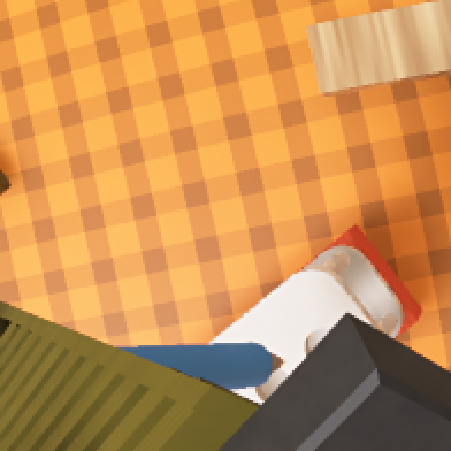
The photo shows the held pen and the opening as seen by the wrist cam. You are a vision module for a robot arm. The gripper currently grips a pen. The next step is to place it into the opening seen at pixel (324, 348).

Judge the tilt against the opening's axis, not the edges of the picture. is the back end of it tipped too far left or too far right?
left
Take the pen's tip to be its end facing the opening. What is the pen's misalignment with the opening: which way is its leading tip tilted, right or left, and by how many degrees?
Right, 8 degrees
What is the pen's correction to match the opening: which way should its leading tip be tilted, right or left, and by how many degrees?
Left, 8 degrees
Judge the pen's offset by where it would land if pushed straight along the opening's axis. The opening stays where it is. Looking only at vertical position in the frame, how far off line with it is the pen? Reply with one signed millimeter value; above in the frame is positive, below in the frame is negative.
+6 mm
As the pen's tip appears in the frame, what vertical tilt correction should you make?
Tip tilted up
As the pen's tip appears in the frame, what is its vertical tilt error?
Tip tilted down
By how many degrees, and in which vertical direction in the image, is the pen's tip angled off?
13° down
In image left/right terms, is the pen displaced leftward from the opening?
Yes
